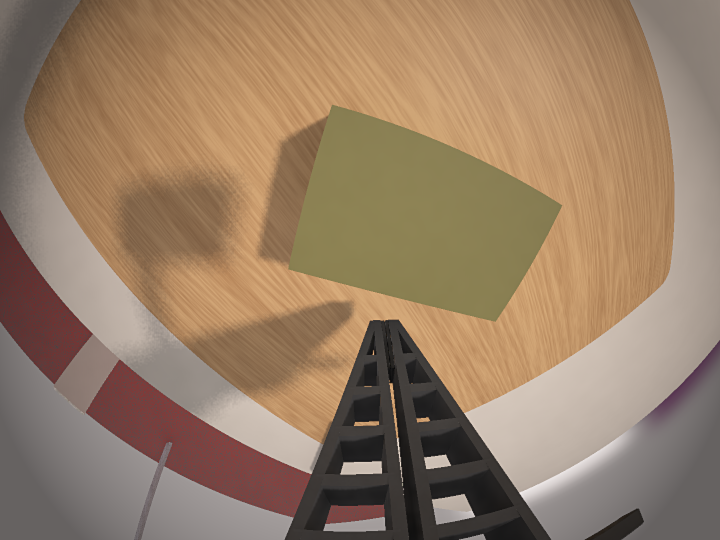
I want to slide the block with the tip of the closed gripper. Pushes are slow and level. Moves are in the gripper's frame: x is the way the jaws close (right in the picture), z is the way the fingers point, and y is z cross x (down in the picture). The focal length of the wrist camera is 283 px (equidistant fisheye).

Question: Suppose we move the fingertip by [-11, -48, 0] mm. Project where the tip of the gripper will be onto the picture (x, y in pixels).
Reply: [353, 216]

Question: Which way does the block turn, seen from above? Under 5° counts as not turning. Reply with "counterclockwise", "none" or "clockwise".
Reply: clockwise
